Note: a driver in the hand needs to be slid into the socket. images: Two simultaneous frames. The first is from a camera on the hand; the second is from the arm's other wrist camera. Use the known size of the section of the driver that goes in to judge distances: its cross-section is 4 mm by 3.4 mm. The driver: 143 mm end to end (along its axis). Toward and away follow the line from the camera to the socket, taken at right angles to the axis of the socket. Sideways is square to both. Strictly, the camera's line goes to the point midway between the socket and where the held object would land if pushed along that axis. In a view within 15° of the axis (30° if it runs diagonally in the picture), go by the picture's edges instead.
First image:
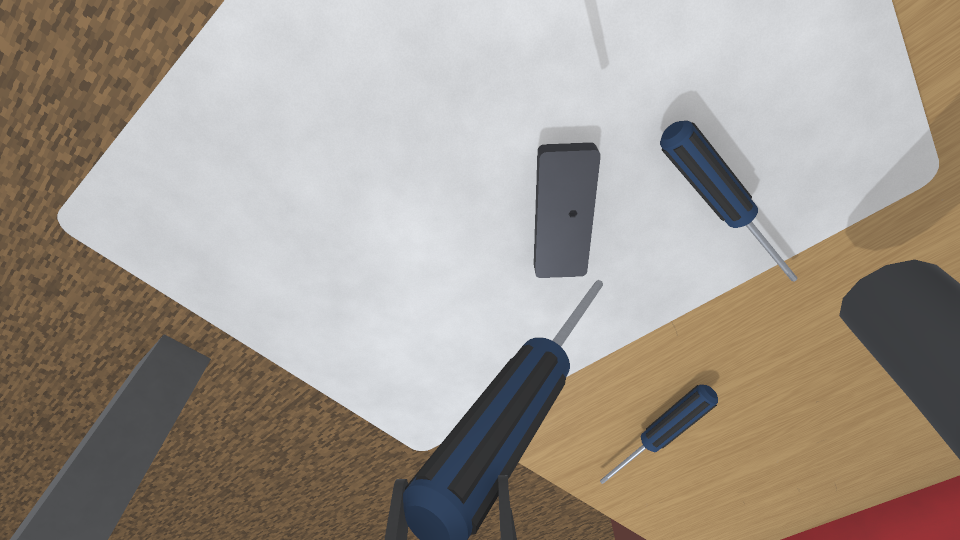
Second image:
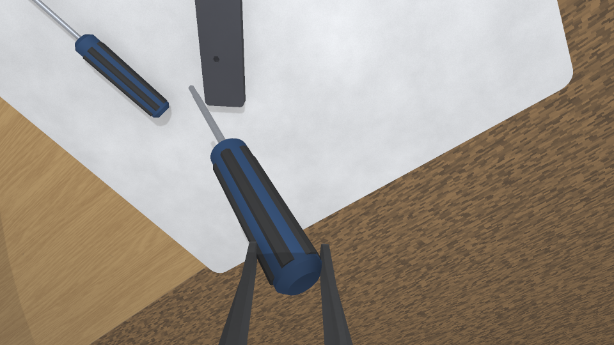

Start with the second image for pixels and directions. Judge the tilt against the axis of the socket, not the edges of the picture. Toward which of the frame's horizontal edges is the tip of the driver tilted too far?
Toward the top edge
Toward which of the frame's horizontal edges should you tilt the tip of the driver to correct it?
Toward the bottom edge
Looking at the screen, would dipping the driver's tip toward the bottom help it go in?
Yes
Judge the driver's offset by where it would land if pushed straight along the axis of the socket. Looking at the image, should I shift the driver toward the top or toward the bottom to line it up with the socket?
Shift it toward the top of the image.
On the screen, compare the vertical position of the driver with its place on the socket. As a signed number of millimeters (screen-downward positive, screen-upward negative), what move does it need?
-3.5 mm
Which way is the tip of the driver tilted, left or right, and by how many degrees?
Left, 28 degrees
